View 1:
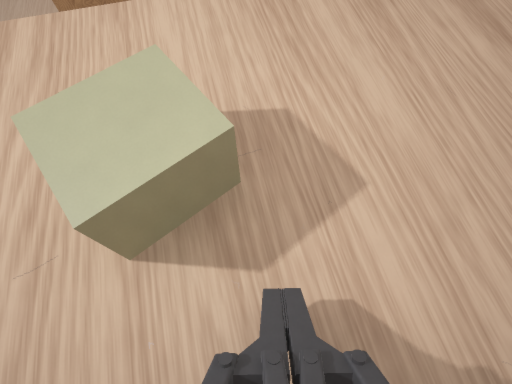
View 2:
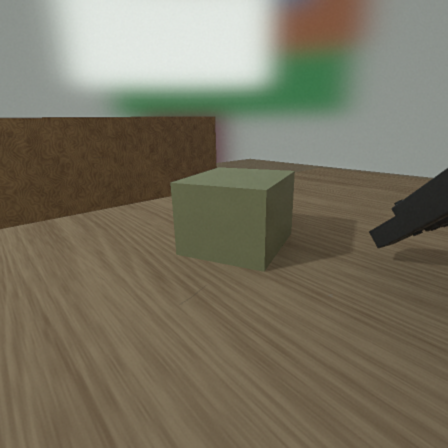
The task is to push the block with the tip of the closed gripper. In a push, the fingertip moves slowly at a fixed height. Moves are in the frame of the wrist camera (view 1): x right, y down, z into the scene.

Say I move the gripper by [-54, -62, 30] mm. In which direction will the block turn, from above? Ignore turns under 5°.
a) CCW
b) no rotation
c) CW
a

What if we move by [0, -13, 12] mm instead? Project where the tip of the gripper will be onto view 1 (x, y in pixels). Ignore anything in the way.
[279, 262]

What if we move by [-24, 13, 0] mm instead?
[226, 328]

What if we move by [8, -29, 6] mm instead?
[297, 231]
